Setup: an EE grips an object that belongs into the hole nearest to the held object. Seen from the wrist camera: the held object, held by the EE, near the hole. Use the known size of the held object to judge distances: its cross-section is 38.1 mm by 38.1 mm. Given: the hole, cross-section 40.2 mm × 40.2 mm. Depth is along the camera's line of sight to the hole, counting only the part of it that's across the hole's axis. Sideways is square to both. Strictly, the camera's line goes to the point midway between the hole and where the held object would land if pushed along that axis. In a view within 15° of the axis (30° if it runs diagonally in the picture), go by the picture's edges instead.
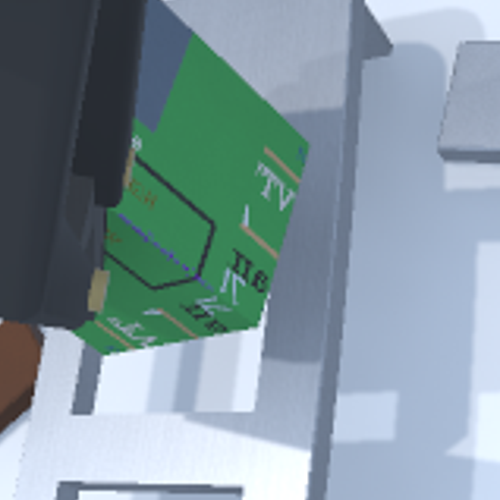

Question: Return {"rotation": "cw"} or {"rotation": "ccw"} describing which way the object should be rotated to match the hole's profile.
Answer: {"rotation": "ccw"}
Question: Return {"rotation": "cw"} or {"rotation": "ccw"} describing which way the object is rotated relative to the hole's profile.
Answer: {"rotation": "cw"}
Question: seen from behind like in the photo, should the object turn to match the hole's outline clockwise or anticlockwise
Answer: anticlockwise
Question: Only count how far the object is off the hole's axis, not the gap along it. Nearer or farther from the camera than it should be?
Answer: nearer
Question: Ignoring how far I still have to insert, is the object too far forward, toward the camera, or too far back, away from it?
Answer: It's too far forward.
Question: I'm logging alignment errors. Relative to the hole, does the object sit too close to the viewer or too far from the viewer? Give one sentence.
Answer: It sits too close to the viewer.
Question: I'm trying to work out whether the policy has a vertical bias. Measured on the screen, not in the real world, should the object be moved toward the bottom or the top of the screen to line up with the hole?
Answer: Bottom
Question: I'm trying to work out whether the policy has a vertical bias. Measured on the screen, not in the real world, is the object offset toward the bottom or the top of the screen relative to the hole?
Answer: Top
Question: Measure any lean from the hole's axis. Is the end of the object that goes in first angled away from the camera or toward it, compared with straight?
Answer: toward
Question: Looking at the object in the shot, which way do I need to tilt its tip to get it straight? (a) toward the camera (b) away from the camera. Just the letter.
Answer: b
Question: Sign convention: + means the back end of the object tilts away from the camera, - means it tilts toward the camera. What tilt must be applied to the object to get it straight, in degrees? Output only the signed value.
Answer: -18
